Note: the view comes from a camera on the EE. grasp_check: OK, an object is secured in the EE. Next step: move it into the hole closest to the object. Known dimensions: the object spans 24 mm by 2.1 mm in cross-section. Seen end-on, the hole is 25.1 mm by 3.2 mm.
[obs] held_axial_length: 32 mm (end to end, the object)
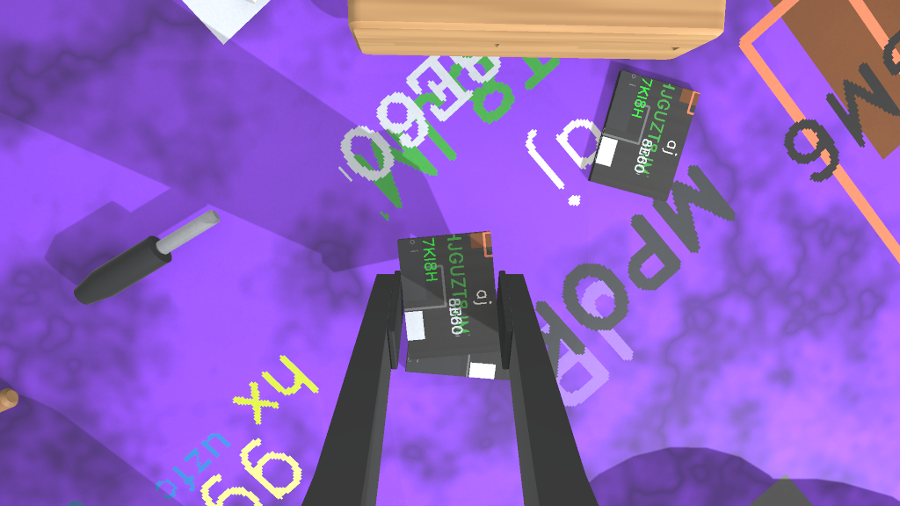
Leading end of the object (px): (443, 235)
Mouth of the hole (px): (446, 44)
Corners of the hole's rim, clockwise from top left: (394, 41), (499, 43), (497, 47), (394, 45)
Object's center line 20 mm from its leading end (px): (451, 310)
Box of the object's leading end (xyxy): [396, 230, 490, 239]
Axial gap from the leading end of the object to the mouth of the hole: 46 mm
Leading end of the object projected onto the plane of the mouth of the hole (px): (443, 46)
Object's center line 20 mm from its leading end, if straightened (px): (444, 311)

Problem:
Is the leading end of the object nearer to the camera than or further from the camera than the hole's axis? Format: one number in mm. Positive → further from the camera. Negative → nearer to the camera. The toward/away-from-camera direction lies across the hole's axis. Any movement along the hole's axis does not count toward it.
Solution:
1

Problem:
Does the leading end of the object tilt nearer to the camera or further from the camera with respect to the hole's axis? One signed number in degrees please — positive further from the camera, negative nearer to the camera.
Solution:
0

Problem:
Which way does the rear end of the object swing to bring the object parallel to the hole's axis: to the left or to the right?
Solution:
Left

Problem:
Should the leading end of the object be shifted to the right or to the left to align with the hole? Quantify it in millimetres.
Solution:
1 mm right

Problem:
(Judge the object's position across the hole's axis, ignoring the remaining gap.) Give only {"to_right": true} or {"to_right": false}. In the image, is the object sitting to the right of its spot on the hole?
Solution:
{"to_right": false}

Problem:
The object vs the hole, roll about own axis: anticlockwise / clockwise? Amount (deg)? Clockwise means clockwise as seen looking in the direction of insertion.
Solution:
4 deg anticlockwise
